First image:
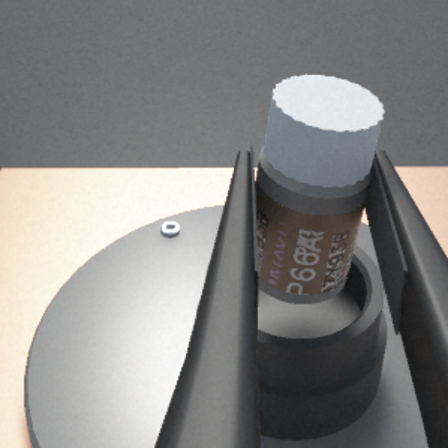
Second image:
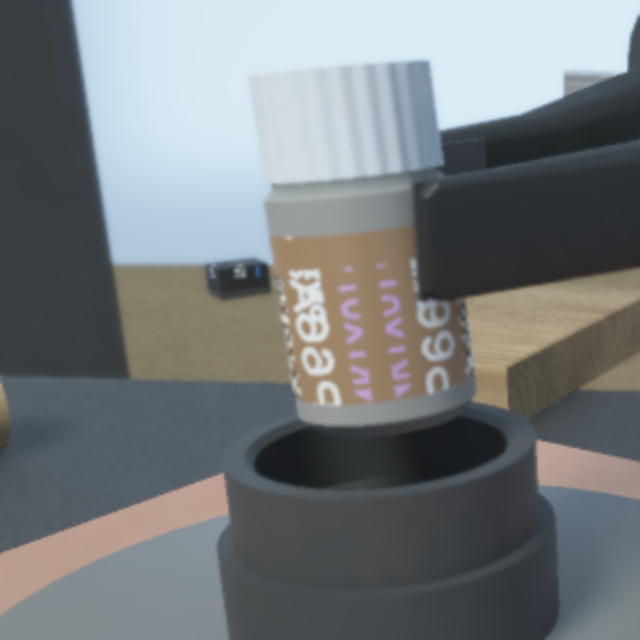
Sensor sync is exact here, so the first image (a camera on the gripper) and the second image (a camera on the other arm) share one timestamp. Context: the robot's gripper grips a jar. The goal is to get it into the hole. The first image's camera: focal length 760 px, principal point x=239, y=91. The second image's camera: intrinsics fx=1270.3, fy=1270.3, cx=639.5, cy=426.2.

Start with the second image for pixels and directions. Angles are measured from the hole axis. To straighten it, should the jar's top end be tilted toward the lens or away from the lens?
Toward the lens, 3.9 degrees.
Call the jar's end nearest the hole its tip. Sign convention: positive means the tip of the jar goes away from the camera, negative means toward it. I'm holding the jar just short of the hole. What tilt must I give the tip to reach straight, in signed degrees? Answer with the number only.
3.9
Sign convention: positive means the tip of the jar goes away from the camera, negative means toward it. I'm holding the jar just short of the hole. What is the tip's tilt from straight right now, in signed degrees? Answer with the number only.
-3.9
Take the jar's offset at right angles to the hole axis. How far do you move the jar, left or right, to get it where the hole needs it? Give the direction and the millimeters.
1 mm left
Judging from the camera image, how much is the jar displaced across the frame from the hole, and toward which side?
1 mm toward the right
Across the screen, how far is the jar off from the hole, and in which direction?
1 mm to the right
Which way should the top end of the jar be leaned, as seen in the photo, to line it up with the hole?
Right
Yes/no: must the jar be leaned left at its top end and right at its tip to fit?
no
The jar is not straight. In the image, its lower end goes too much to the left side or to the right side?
right
